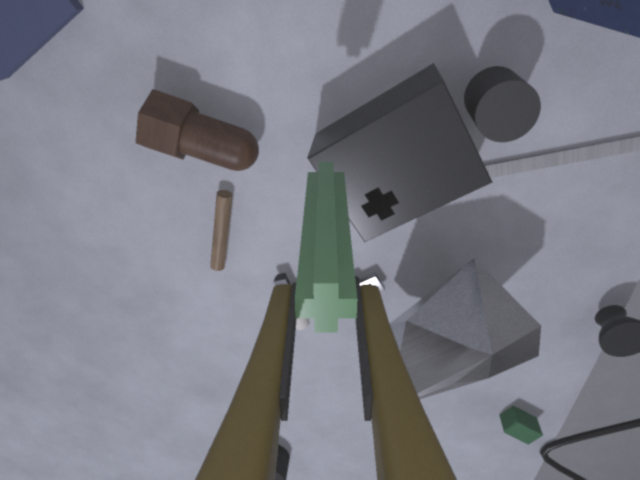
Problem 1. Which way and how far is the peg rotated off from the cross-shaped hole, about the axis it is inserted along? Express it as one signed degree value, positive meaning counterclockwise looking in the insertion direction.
-32°
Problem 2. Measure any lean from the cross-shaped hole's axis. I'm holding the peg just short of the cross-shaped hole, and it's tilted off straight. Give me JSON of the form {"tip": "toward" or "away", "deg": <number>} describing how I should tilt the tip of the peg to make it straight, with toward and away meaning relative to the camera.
{"tip": "toward", "deg": 4}
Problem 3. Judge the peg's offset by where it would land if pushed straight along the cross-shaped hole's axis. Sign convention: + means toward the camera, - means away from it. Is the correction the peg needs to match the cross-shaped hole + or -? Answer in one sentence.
The correction is -.
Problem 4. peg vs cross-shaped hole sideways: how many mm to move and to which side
24 mm, right
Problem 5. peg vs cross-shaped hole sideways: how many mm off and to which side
24 mm, left
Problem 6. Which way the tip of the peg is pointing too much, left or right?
It points too much to the left.
